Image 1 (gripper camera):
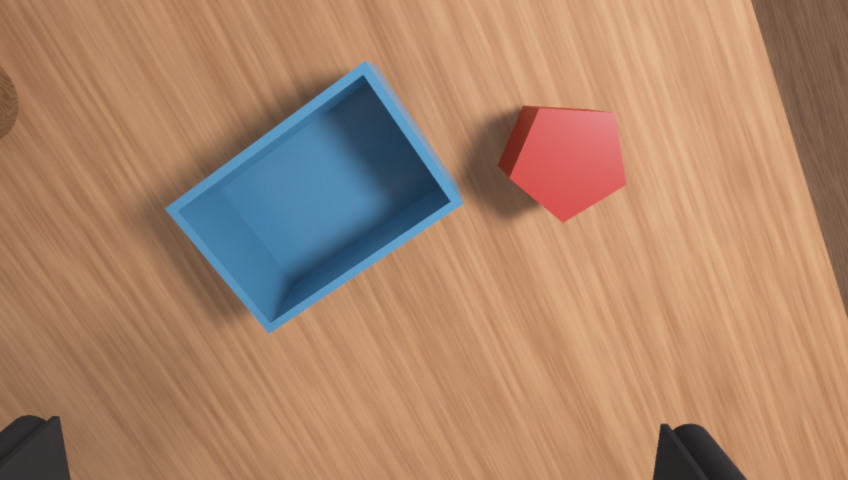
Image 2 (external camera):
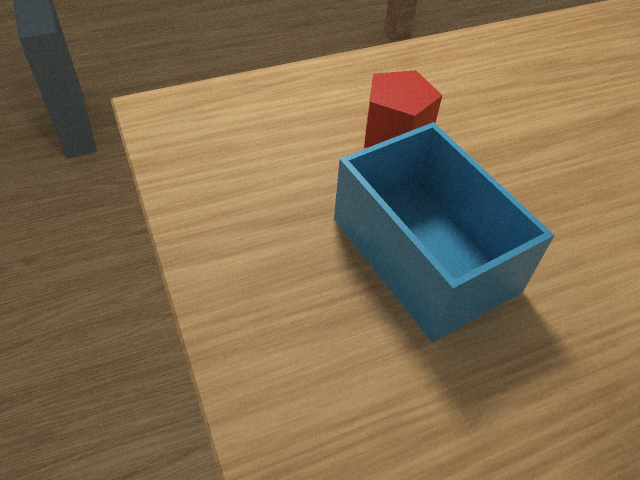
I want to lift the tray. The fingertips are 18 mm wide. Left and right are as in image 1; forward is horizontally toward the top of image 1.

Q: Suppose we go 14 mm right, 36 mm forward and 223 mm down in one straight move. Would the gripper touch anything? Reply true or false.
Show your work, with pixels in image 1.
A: Path of the gripper's tip: (361, 463) to (429, 141)
Height above the table: 217 mm to -6 mm
After 177 mm, a finger hits the pentagonal block at (536, 150).
Answer: true
